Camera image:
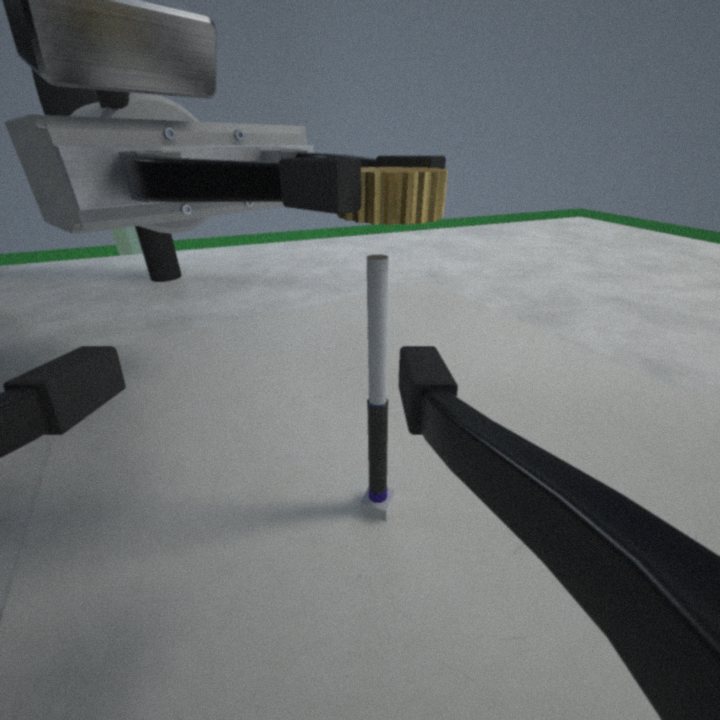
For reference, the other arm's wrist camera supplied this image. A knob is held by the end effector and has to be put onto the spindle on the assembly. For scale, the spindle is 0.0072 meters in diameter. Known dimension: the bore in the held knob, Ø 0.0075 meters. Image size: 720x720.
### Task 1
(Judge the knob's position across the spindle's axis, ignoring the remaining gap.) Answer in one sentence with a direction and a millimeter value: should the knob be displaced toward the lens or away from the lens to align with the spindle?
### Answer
It should be displaced 5.1 mm toward the lens.

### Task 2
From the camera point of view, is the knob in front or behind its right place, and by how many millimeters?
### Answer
Behind, 5.1 mm

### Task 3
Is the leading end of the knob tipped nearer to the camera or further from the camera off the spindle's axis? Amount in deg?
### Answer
0°

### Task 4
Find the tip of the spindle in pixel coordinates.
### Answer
(377, 257)

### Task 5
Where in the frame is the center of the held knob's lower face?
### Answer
(389, 215)

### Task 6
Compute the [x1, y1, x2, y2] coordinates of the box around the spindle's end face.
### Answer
[366, 254, 388, 260]

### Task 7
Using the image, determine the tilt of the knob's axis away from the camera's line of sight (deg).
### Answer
82

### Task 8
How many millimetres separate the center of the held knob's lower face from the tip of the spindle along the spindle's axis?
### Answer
11.9 mm

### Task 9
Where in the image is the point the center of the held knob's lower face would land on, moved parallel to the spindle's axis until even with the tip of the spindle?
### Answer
(389, 253)

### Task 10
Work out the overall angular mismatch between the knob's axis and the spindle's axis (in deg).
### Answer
1
